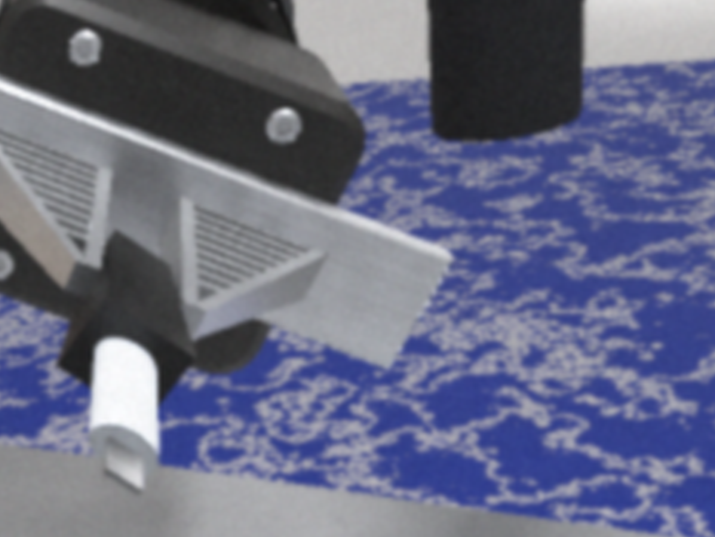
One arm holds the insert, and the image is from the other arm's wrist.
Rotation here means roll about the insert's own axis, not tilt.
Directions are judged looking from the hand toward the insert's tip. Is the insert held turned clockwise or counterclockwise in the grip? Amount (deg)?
Counterclockwise, 12°
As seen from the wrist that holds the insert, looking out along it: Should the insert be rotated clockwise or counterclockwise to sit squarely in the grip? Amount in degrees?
Clockwise, 12°
